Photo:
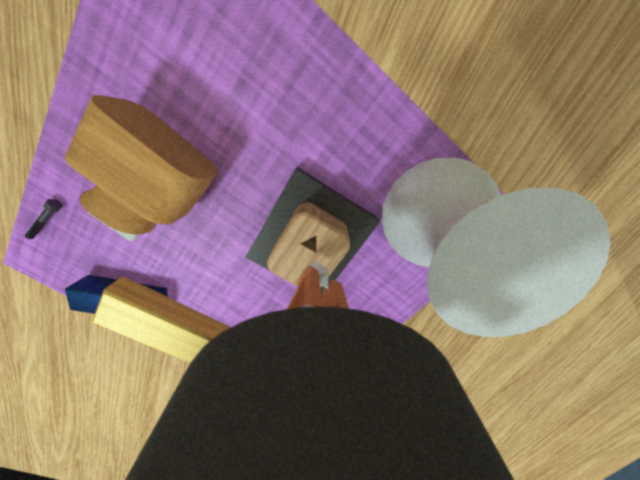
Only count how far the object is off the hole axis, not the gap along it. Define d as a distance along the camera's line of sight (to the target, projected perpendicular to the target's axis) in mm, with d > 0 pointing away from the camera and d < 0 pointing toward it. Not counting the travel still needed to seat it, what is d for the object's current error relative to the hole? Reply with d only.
10
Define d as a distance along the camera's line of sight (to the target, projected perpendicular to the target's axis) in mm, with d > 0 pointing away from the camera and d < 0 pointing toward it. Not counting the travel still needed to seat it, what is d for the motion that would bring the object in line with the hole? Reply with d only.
-10
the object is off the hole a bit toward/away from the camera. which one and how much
away, 10 mm
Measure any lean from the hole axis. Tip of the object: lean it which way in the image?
Right
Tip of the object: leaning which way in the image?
Left
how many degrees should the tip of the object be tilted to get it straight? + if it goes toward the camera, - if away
+22°
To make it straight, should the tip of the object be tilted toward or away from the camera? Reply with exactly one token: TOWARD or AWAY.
TOWARD
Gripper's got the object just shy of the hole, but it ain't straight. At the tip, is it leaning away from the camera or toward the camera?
Away
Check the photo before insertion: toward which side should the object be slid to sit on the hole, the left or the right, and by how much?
The left, 2 mm
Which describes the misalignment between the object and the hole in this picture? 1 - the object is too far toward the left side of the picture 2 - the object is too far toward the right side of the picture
2
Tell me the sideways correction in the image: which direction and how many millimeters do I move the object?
Left, 2 mm
